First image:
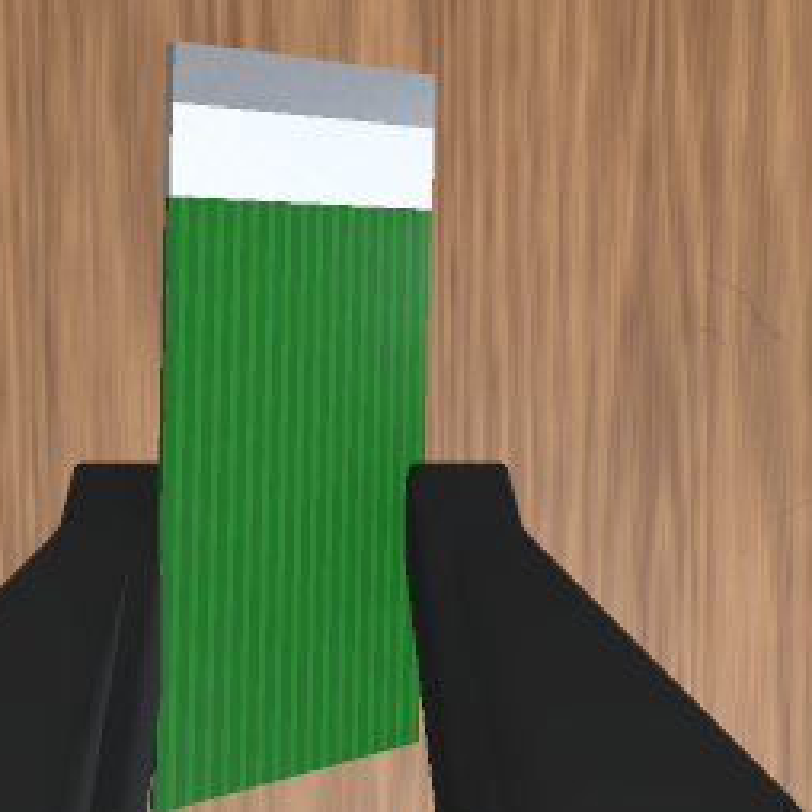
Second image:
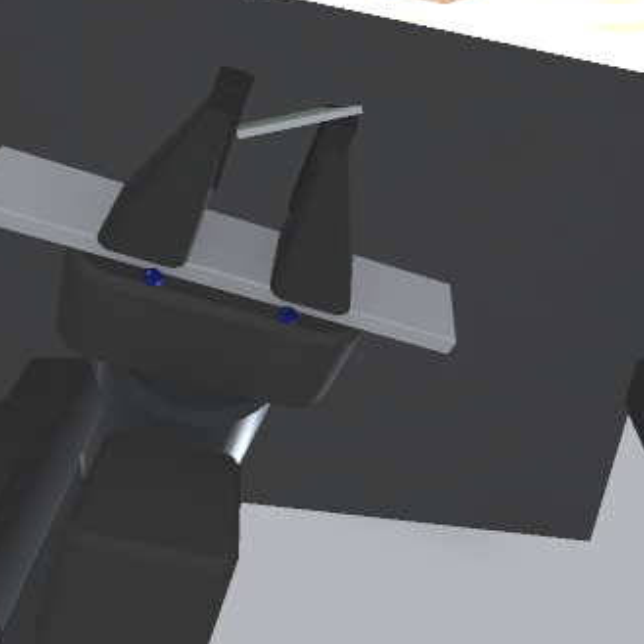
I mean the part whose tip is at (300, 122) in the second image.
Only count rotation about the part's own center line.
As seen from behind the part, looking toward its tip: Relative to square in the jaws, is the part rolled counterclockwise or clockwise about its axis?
clockwise

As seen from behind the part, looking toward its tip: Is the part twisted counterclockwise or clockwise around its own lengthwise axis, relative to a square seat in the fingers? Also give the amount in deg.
clockwise, 31°

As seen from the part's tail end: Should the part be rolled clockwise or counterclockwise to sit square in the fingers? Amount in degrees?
counterclockwise, 31°

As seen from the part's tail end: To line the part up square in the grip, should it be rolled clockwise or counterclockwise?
counterclockwise
